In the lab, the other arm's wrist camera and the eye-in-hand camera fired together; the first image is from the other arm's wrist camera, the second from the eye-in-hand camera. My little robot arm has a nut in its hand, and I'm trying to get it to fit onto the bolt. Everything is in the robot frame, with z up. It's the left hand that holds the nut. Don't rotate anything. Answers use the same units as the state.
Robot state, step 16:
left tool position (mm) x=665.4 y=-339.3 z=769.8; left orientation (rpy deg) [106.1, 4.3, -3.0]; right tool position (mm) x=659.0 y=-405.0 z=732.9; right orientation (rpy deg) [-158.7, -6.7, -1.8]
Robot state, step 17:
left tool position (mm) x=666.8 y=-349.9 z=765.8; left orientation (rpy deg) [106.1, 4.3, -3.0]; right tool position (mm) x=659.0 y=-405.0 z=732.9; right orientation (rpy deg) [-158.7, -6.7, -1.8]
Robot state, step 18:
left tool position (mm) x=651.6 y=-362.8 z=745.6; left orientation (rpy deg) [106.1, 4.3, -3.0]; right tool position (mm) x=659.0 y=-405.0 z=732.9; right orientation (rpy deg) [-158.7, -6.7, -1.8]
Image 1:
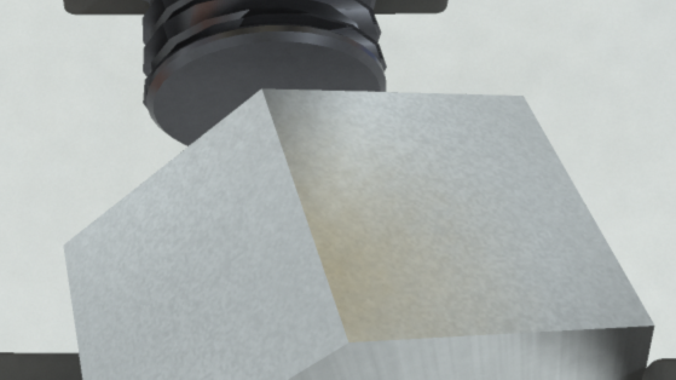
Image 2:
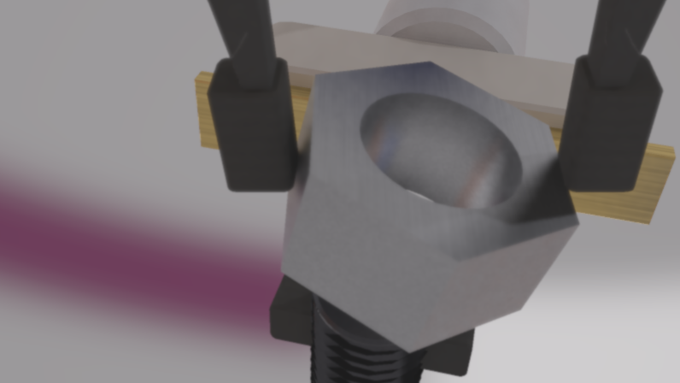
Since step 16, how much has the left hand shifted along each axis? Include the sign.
x=-13.8 y=-23.5 z=-24.2
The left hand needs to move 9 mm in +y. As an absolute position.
x=651.6 y=-353.8 z=745.6
